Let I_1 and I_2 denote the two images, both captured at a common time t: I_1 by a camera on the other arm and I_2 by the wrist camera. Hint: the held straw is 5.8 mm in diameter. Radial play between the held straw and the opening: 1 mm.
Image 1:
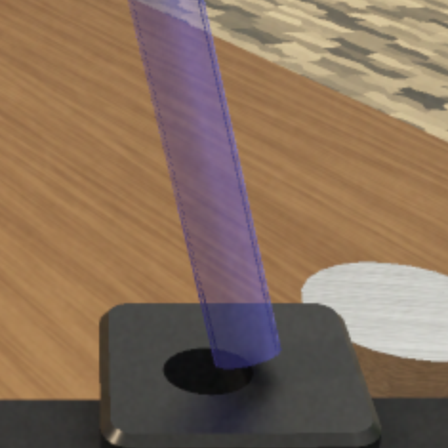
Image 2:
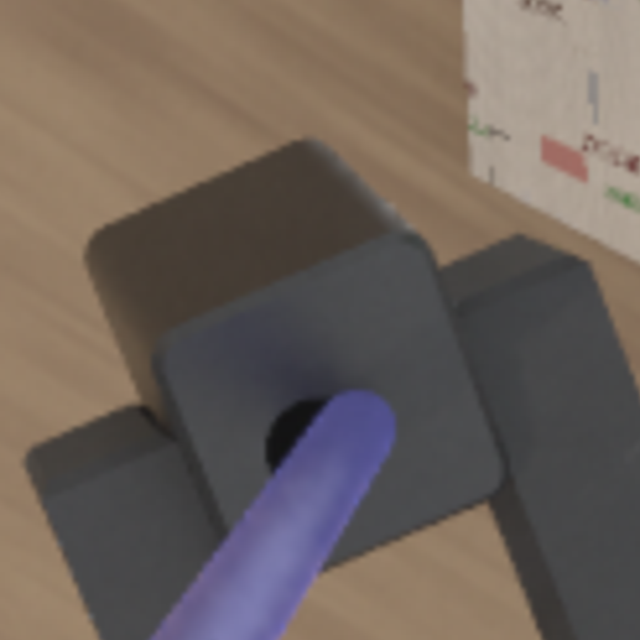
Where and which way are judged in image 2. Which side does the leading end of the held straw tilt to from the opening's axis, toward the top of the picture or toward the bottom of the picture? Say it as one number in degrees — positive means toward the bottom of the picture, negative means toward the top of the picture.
8
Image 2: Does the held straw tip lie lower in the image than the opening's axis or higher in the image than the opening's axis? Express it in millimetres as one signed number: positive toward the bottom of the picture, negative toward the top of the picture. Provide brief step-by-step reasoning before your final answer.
Leading end at x=357, y=428, opening at x=314, y=446
Gap along the axis ≈ 1.2 mm
Pushed straight in, it lands at x=353, y=423
Its miss has a component of 21.6 px toward the top of the picture
Scale that way ≈ 12.45 px/mm
Offset = 21.6 / 12.45 = 1.7 mm
Answer: -1.7
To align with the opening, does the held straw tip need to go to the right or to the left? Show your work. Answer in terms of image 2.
Leading end at x=357, y=428, opening at x=314, y=446
Gap along the axis ≈ 1.2 mm
Pushed straight in, it lands at x=353, y=423
Its miss has a component of 37.9 px to the right
Scale that way ≈ 12.78 px/mm
Offset = 37.9 / 12.78 = 3.0 mm
Answer: left
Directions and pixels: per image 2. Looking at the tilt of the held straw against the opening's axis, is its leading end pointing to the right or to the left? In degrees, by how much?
19° right
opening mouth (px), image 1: x=208, y=370
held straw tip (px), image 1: x=247, y=356
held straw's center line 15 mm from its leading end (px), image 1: x=208, y=186
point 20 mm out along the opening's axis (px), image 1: x=219, y=150
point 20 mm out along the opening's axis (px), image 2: x=376, y=530
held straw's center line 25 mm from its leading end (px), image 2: x=321, y=482
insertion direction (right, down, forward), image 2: [-0.08, -0.38, 0.92]
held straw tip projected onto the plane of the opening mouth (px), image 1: x=246, y=368
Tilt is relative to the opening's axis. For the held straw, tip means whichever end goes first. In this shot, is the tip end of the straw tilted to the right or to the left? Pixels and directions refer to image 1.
It's tilted to the right.
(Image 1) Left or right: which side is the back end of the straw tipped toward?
Left
